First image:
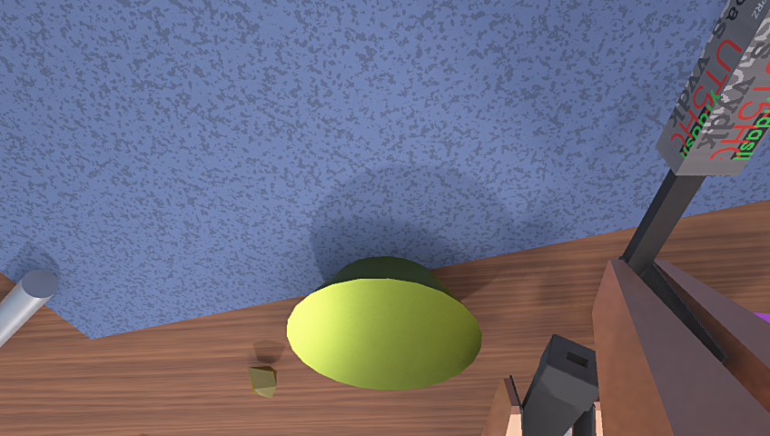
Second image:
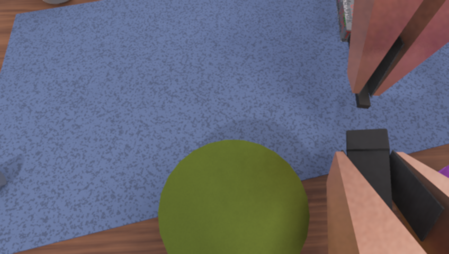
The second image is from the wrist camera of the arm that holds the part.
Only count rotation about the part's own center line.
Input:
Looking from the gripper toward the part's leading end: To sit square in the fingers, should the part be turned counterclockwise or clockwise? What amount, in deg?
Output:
clockwise, 24°

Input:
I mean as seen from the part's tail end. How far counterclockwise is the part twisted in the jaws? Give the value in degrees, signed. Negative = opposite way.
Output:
24

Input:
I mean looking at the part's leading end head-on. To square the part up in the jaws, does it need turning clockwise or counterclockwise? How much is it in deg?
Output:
counterclockwise, 24°

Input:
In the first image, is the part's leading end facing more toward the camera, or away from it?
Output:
toward

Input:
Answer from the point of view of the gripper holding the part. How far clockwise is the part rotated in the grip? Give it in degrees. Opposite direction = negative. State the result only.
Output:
-24
